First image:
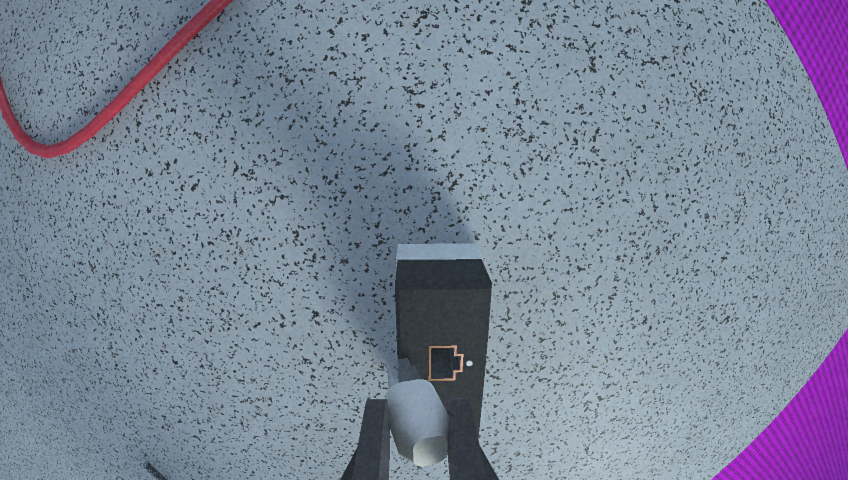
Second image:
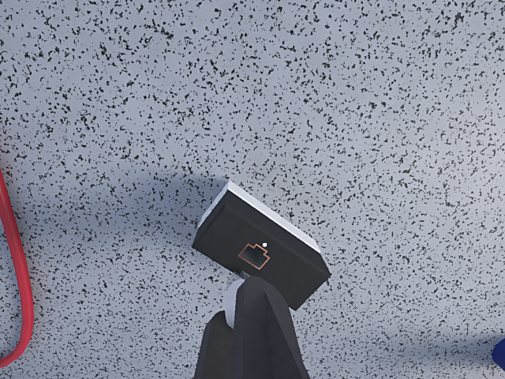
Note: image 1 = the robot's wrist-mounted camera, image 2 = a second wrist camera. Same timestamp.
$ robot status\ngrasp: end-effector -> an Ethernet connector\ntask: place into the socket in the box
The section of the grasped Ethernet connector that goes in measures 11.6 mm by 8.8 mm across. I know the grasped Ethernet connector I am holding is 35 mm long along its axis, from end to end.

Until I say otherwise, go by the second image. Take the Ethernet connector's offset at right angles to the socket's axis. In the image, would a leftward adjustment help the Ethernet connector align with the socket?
No
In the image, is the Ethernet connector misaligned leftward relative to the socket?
Yes
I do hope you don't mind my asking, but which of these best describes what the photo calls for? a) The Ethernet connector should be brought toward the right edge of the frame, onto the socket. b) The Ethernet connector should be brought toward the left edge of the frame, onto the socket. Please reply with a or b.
a
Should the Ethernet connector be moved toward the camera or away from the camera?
toward the camera
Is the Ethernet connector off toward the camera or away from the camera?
away from the camera
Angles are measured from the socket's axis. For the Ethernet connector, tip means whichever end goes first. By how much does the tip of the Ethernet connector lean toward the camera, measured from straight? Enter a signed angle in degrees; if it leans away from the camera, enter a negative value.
-12.3°
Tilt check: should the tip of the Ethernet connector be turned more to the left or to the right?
right
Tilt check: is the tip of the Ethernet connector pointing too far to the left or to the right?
left
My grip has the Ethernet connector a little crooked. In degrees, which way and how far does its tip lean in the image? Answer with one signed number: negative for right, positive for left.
9.0°
